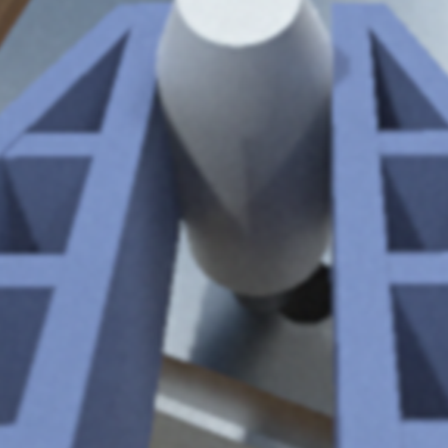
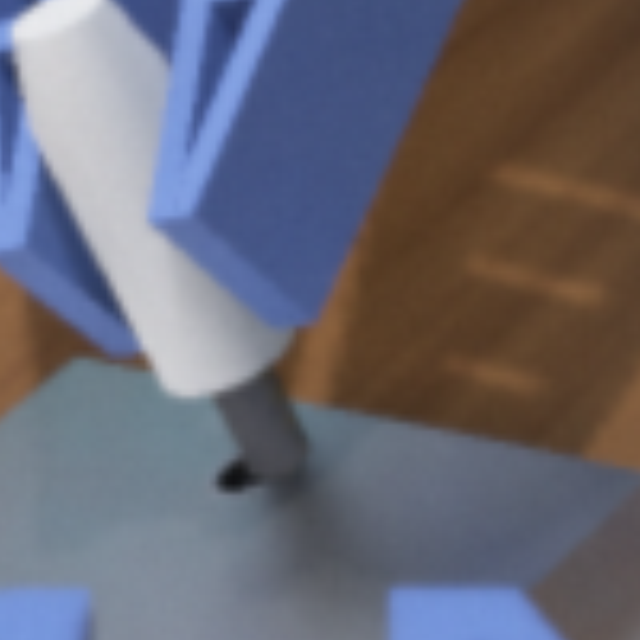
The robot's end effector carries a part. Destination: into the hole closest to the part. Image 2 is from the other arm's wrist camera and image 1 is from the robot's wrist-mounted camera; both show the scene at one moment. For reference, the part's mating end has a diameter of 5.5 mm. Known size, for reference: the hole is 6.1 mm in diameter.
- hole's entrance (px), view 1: (307, 292)
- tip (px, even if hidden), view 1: (263, 286)
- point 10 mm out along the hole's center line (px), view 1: (301, 239)
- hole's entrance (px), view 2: (249, 471)
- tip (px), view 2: (284, 465)
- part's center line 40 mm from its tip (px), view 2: (68, 35)
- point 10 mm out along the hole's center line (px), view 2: (202, 370)
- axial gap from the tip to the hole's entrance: 0.5 mm
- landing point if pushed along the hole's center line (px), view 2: (286, 470)
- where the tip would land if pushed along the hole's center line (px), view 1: (264, 288)
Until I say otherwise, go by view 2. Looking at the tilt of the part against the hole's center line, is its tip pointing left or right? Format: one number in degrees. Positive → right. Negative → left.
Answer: 2
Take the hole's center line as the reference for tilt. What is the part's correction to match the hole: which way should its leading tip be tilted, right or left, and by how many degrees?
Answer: Left, 2 degrees
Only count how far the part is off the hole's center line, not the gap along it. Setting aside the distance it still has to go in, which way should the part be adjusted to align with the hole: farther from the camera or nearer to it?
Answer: Farther
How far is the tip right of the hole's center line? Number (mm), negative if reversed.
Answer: 2.8
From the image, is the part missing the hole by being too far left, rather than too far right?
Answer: No
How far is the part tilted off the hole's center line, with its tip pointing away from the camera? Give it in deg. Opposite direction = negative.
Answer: -1
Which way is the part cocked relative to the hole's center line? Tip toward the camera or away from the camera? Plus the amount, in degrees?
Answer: toward, 1°
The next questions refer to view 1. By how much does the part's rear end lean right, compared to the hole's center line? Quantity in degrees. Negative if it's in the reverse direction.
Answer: 2
